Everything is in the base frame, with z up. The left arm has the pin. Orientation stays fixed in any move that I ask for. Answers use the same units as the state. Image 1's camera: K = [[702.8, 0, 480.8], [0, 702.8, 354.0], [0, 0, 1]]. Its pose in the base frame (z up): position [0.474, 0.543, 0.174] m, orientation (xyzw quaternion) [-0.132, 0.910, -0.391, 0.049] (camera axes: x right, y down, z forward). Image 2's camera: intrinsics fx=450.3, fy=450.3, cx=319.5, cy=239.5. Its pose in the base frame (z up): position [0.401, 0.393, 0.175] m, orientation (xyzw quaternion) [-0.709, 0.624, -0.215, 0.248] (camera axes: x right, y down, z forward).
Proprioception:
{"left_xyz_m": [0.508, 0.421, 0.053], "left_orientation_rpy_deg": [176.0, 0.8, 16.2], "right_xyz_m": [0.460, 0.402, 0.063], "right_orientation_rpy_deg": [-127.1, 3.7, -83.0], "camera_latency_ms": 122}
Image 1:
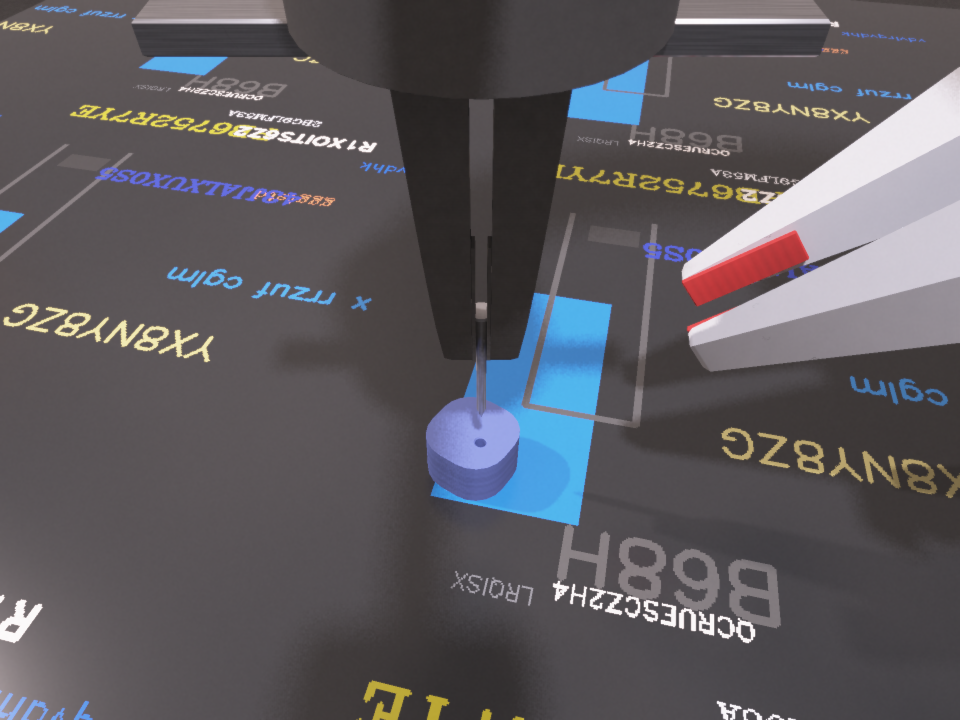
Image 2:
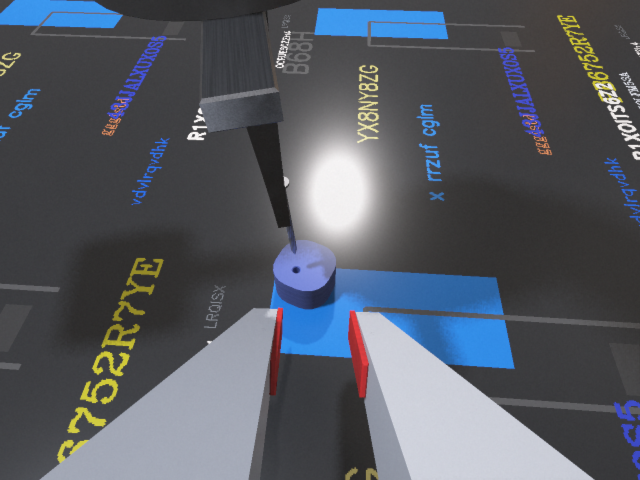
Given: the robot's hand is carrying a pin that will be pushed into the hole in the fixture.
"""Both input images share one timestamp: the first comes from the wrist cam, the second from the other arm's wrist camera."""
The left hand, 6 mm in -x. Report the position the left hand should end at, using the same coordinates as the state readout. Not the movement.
[0.502, 0.421, 0.053]
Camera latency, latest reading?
122 ms
